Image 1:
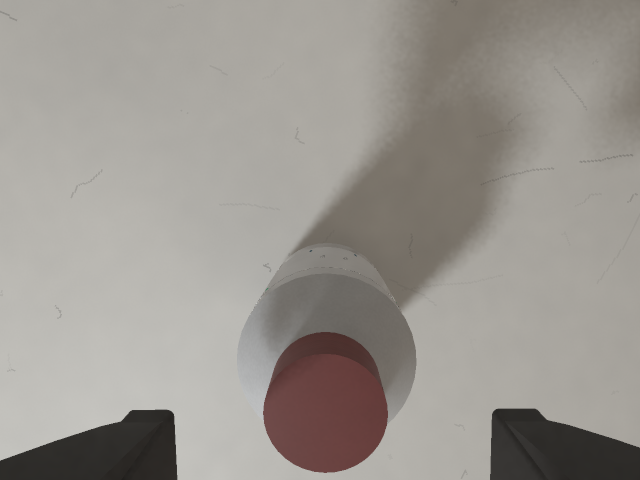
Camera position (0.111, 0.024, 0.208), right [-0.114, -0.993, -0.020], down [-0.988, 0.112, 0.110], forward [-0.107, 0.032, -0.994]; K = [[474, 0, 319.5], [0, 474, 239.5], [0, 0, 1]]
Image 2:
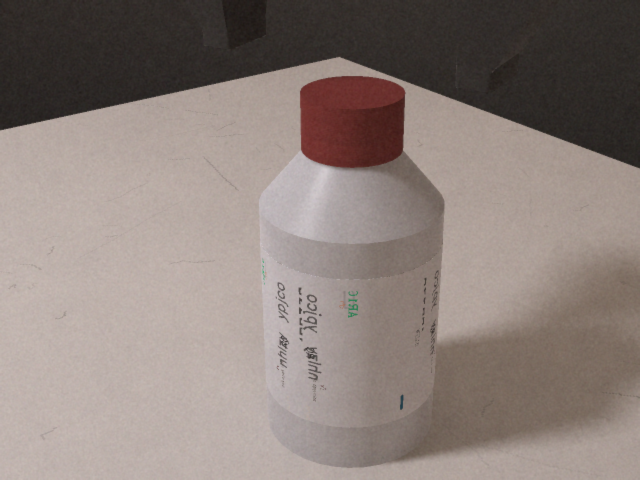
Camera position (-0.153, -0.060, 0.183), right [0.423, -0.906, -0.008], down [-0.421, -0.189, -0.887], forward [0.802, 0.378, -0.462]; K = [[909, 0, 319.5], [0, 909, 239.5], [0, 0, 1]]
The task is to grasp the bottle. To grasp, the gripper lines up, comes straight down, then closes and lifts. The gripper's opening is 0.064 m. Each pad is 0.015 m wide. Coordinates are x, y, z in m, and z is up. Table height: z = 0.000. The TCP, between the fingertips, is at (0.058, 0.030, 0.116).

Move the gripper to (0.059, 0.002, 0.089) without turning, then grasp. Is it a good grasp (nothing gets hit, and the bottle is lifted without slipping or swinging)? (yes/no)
no
